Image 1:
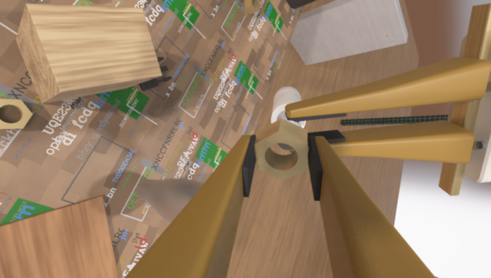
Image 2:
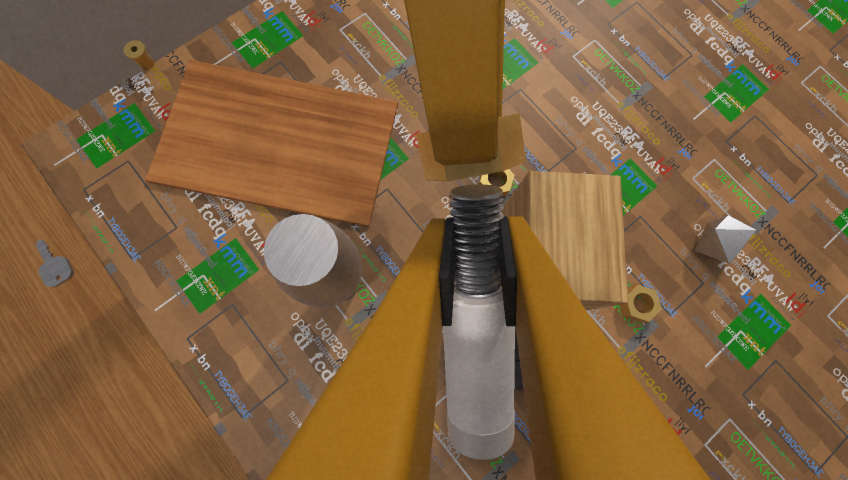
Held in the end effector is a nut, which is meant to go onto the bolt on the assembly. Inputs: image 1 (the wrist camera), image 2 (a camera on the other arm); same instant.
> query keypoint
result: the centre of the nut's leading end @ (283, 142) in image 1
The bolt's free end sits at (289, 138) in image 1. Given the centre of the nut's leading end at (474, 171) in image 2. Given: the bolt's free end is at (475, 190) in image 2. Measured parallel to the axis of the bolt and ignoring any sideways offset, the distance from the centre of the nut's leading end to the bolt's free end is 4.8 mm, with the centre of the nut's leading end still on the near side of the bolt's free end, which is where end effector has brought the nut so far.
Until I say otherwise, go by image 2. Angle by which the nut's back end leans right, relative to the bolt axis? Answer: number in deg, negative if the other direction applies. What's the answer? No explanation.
-8.3

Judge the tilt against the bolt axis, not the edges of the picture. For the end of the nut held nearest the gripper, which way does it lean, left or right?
left

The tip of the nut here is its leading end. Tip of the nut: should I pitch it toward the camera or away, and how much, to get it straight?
Away, 4.9°

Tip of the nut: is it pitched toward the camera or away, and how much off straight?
Toward, 4.9°

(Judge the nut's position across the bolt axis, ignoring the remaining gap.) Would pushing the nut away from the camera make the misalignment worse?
Yes

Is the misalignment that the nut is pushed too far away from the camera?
Yes

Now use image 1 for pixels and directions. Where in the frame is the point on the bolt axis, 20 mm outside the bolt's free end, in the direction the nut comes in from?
(289, 154)

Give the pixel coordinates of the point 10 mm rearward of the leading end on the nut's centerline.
(281, 152)

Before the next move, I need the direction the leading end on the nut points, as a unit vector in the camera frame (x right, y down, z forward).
[0.20, -0.51, 0.83]

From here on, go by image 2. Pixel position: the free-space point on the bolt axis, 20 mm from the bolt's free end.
(474, 118)

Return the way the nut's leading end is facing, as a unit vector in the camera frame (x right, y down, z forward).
[0.19, 0.95, 0.24]

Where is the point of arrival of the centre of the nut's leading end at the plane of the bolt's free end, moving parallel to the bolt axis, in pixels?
(475, 187)

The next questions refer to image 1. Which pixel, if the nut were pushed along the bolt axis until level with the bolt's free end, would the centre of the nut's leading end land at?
(283, 139)

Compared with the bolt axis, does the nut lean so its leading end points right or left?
right

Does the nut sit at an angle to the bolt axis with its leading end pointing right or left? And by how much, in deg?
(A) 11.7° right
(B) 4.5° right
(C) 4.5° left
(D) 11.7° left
B
